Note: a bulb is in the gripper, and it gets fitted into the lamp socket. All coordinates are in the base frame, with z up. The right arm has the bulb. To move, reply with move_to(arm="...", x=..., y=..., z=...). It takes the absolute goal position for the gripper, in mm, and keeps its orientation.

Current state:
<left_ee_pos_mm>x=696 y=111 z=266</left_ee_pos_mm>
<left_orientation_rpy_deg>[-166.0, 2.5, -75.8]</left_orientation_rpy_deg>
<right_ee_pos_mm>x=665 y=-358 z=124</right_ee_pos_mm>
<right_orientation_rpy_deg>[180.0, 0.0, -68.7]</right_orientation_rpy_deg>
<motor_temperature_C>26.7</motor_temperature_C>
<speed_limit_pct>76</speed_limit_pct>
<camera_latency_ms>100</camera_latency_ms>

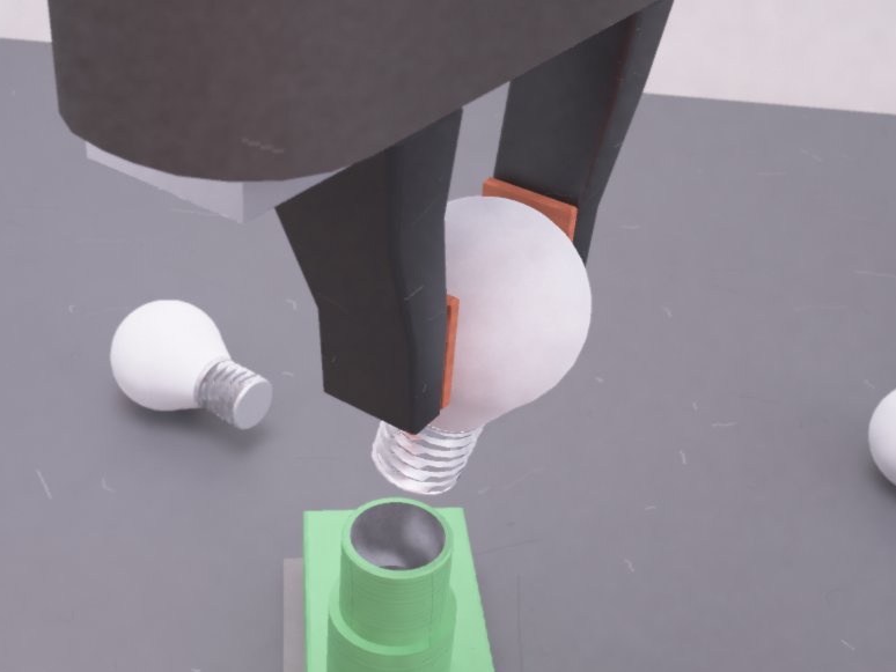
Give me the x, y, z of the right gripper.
x=665 y=-358 z=124
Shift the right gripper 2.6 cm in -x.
move_to(arm="right", x=639, y=-358, z=124)
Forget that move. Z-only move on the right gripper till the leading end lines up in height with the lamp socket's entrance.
move_to(arm="right", x=665, y=-358, z=107)
